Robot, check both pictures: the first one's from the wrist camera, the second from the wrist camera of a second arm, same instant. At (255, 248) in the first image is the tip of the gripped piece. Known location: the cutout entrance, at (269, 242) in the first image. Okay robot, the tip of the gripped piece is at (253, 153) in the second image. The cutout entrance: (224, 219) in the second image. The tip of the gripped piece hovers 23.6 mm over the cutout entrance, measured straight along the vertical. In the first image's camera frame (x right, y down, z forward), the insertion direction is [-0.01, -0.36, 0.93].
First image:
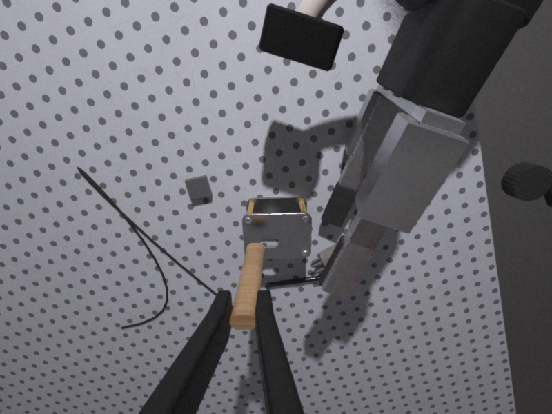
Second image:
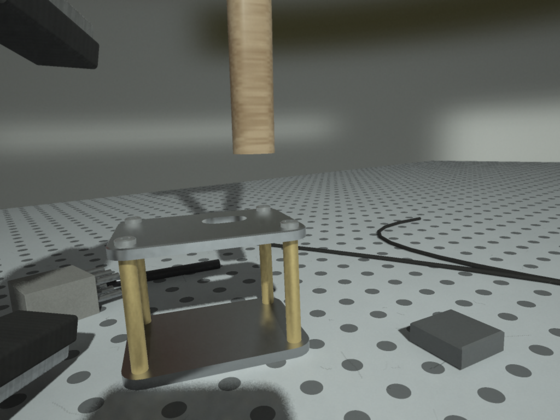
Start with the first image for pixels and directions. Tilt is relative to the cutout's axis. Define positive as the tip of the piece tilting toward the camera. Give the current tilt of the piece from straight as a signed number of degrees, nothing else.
-2

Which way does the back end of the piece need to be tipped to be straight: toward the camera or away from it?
The back end needs to be tipped away from the camera.

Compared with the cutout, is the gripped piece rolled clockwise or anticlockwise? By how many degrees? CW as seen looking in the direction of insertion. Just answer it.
0°

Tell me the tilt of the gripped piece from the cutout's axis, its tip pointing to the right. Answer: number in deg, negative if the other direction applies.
1

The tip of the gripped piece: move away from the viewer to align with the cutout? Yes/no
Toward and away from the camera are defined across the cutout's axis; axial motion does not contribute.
Yes

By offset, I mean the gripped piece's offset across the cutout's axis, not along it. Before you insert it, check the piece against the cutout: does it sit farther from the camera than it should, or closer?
Closer
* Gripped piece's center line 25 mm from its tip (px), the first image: (252, 264)
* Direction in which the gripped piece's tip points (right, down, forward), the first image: [0.01, -0.34, 0.94]
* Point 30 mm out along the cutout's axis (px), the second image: (218, 136)
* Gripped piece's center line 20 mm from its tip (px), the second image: (252, 92)
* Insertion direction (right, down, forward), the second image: [0.04, 0.98, 0.17]
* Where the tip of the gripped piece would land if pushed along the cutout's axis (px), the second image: (257, 220)
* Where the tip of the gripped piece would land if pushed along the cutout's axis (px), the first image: (257, 234)

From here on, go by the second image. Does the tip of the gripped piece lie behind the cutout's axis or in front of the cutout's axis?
In front

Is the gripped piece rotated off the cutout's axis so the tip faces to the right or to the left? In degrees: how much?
1° left
